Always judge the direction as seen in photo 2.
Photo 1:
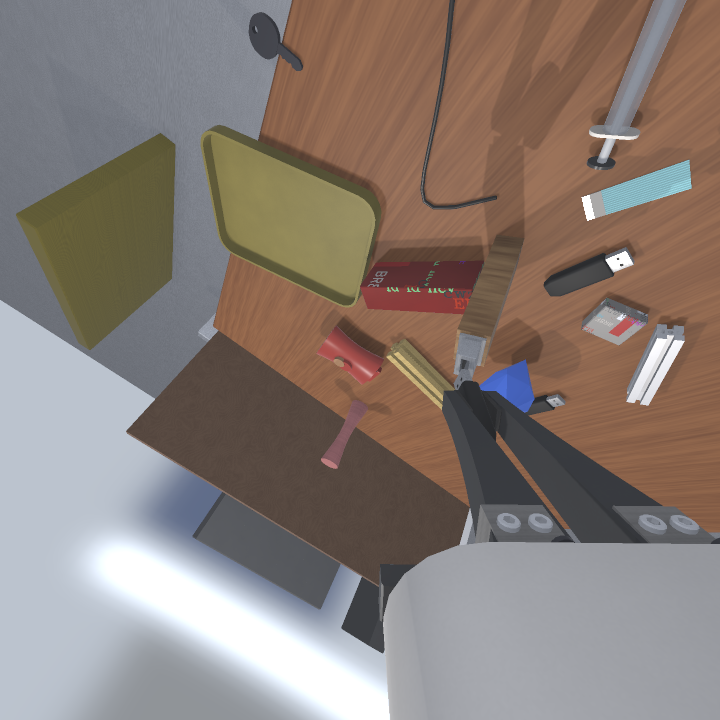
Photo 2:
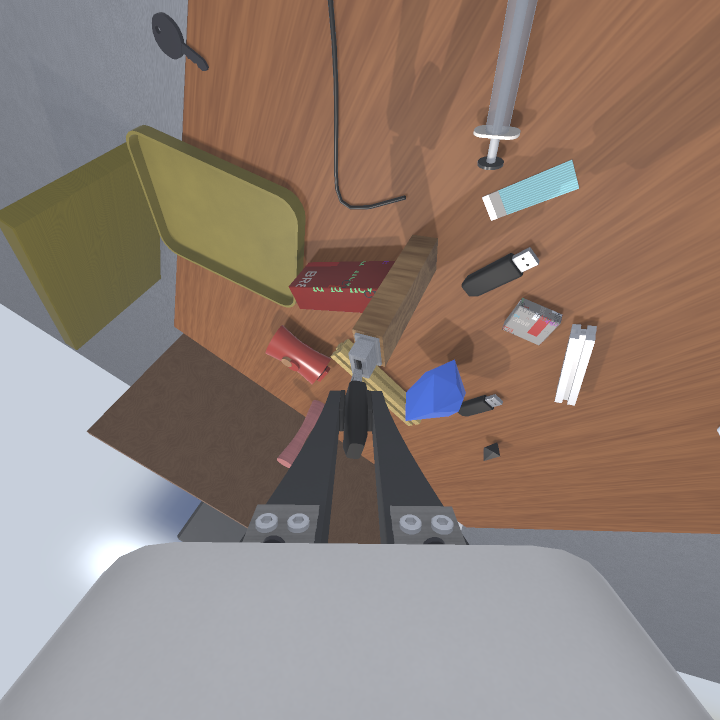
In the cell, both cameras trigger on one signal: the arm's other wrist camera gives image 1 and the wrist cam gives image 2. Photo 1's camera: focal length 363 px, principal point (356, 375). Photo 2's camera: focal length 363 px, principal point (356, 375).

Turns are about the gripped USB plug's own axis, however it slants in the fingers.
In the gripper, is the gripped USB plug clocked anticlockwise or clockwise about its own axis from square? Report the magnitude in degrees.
Clockwise, 12 deg
